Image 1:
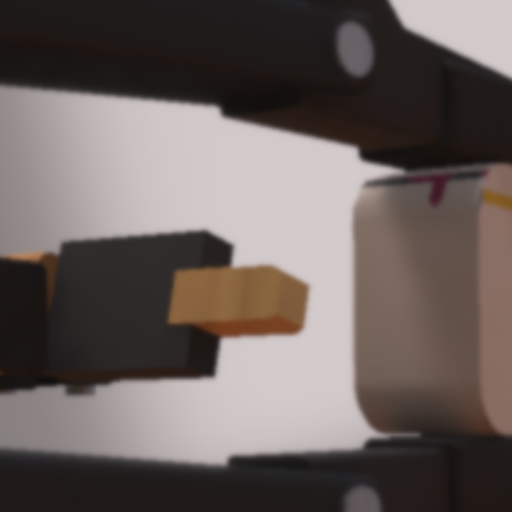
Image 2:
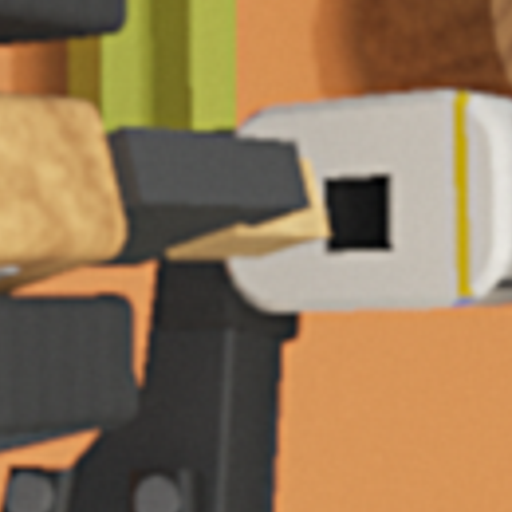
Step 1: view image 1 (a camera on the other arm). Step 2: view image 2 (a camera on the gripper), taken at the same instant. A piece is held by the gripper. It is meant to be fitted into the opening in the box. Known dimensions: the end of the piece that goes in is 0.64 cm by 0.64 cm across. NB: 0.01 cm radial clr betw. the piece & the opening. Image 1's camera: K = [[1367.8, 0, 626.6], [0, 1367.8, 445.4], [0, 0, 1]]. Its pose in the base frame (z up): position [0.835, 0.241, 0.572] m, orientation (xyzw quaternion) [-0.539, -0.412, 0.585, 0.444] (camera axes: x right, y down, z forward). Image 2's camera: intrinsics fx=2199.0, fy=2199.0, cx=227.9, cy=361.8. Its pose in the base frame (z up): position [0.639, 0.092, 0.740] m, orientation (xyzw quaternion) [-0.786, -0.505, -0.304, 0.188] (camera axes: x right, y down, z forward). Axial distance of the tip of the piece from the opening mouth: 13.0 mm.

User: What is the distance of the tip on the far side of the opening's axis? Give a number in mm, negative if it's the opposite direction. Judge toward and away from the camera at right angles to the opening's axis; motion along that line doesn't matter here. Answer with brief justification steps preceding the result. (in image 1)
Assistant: Image 1: tip at [293, 299], opening at [390, 305]
Image 2: tip at [293, 208], opening at [357, 213]
Let g be the gap along the axis, d the offset away from image 1's camera, and s the offset downward in image 1
s ≈ -1.2 mm
In image 1 it looks 10.8 mm out along the axis: 0.84 g - 0.55 d = 10.8
In image 2 it looks -0.1 mm across the axis (down is positive): -1.0 d - 0.01 s = -0.1
Solving: g = 12.9 mm, d = 0.1 mm
So: +0.1
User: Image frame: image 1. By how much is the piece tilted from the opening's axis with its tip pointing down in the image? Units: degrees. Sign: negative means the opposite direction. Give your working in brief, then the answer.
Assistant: Tip at [293, 299]
30 mm back along its center line: [93, 310]
If it were straight, that would be at [93, 308]
The difference has a component of 2.1 px down in the image
At about 8.19 px/mm, that's 2.1 / 8.19 = 0.3 mm
Its back end leans asin(0.3 / 30) = 1° that way, so its tip points up in the image
So: -1
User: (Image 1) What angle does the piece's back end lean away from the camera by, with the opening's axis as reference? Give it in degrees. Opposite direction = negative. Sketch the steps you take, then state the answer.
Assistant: Tip at [293, 299]
30 mm back along its center line: [93, 310]
If it were straight, that would be at [93, 308]
The difference has a component of 1.2 px toward the camera
At about 6.11 px/mm, that's 1.2 / 6.11 = 0.2 mm
Its back end leans asin(0.2 / 30) = 0° that way
So: 0
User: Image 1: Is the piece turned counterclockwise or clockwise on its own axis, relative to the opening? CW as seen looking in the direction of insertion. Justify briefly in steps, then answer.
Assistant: Across its tip, its midline runs from [290, 321] to [296, 277]
Matched to the opening, that would run from [294, 322] to [293, 276]
So it's rolled about 14° counterclockwise
So: Counterclockwise
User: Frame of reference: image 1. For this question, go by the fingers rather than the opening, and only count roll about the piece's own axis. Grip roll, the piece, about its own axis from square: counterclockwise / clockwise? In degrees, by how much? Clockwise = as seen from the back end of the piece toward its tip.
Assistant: Counterclockwise, 14°
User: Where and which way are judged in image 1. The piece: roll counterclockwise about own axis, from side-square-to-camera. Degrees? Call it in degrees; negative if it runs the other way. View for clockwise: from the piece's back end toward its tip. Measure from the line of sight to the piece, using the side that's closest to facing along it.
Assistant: +20
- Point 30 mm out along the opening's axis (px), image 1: [177, 314]
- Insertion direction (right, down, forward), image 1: [0.92, 0.00, -0.40]
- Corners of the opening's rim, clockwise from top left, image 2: [323, 177], [391, 172], [393, 251], [325, 253]
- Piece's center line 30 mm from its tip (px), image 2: [73, 200]
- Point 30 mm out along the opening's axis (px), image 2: [166, 204]
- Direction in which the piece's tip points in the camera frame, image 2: [0.54, -0.04, 0.84]
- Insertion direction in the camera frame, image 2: [0.53, -0.03, 0.85]
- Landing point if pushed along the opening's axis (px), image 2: [369, 212]
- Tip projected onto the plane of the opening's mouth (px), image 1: [390, 295]
